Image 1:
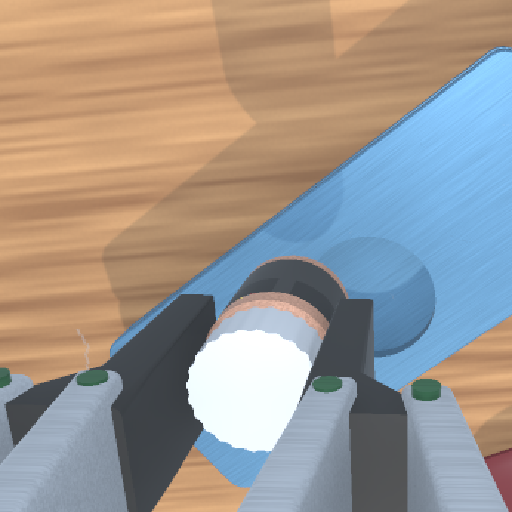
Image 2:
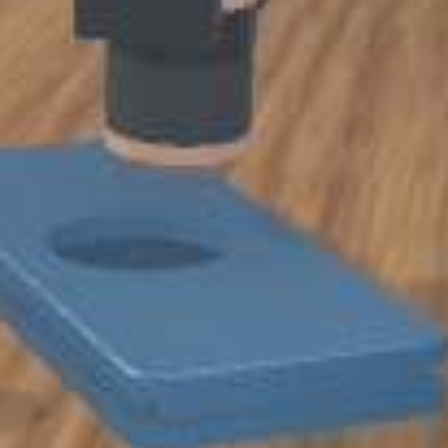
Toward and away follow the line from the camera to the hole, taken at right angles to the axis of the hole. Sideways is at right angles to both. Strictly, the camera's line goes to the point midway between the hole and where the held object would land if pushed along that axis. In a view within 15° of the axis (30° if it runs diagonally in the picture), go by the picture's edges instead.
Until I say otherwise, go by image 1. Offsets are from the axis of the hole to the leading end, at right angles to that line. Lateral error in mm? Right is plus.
-15.9 mm
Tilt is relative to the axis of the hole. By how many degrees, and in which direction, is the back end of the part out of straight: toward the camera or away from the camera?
3°, toward the camera
